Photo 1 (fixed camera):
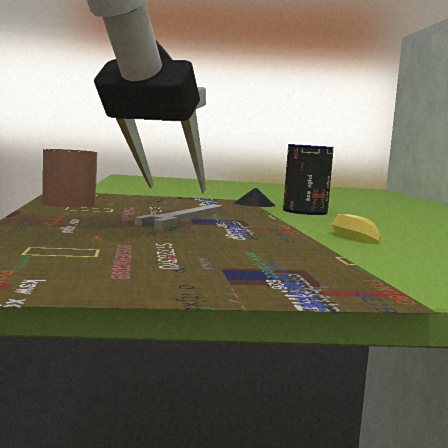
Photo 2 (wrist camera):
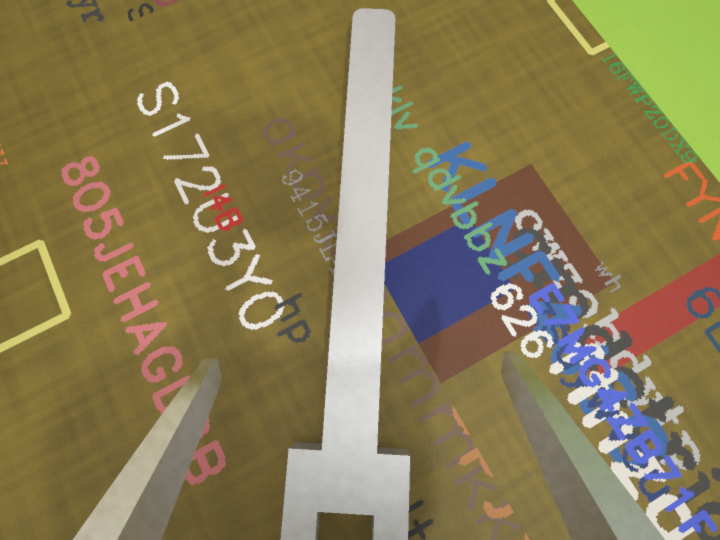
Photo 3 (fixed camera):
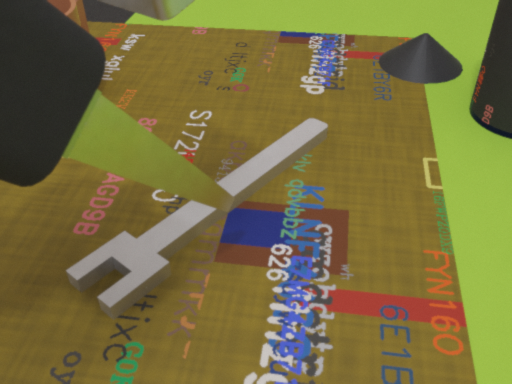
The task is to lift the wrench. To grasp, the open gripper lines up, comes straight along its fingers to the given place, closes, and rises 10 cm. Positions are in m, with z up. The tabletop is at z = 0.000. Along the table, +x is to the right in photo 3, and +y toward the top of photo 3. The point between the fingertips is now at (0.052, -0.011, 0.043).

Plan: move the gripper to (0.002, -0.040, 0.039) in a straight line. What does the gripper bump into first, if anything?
Nothing
